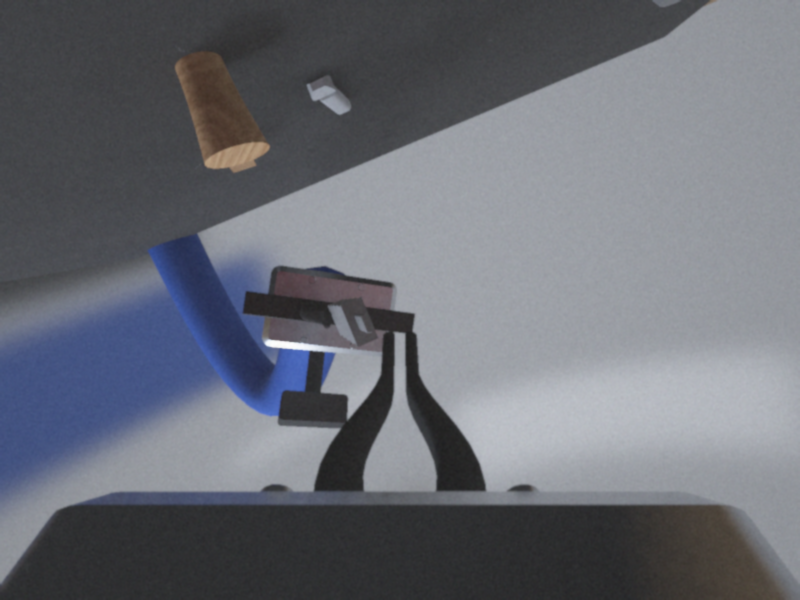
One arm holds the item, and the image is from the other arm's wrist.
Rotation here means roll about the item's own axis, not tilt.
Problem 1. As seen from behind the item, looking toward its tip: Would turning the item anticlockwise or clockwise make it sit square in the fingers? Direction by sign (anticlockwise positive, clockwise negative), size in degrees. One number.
30
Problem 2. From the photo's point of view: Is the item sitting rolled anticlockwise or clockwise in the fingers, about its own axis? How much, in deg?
30° anticlockwise
